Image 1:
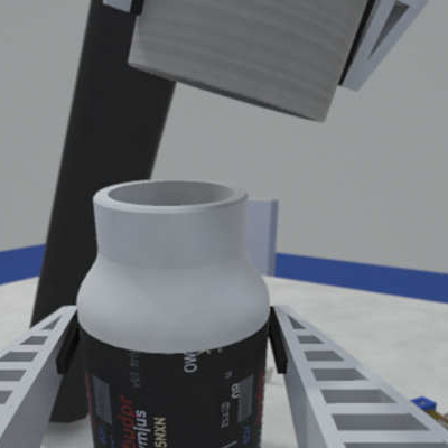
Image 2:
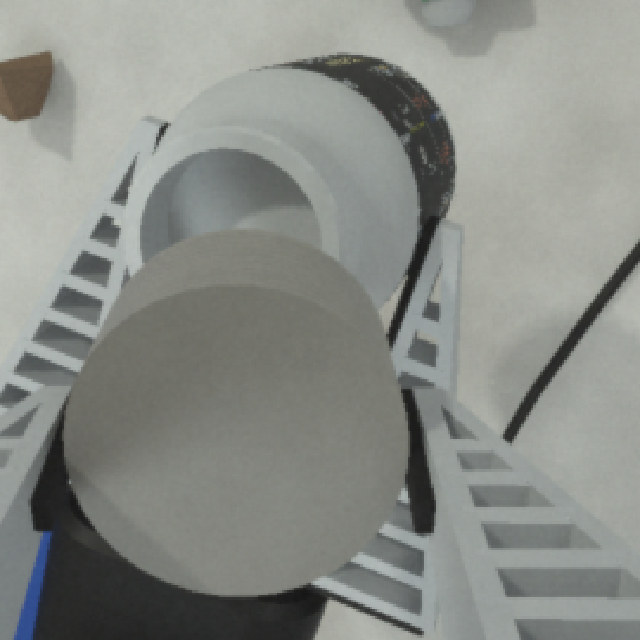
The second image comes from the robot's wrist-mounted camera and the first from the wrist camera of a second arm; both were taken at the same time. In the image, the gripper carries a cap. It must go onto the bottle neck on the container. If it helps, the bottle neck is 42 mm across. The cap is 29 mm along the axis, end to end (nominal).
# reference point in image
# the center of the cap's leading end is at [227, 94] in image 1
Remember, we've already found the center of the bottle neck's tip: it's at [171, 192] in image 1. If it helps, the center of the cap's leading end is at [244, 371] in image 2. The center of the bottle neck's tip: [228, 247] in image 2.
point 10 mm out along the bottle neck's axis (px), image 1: [170, 153]
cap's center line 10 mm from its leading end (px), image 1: [240, 46]
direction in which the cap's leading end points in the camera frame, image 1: [-0.26, 0.88, 0.39]
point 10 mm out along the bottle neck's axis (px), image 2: [210, 259]
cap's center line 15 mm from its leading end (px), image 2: [240, 409]
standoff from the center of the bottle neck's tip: 24.2 mm
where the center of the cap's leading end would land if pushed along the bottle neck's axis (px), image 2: [285, 329]
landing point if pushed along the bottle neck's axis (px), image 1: [224, 200]
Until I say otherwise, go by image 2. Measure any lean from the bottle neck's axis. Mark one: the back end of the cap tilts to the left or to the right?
right
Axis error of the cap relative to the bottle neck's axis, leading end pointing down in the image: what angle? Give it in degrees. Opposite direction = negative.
-3
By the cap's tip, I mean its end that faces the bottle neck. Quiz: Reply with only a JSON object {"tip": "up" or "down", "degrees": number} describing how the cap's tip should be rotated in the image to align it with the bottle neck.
{"tip": "down", "degrees": 3}
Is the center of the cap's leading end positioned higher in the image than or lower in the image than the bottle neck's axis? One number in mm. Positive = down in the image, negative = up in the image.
+14.2
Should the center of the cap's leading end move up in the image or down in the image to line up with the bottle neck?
up
